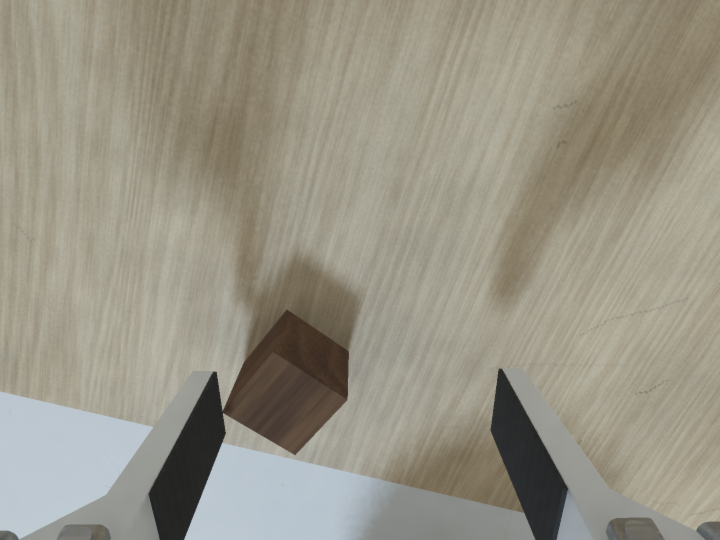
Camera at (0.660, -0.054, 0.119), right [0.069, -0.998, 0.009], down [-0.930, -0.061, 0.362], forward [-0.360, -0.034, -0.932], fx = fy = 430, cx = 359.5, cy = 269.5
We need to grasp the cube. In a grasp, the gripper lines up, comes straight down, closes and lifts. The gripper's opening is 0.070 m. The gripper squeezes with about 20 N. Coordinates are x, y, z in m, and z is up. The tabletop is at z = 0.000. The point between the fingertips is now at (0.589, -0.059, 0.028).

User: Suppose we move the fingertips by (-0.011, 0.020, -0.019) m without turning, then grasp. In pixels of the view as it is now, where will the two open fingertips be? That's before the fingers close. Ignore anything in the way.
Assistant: (175, 390) and (403, 387)

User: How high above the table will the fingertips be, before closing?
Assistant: 0.009 m

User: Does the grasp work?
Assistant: Yes.
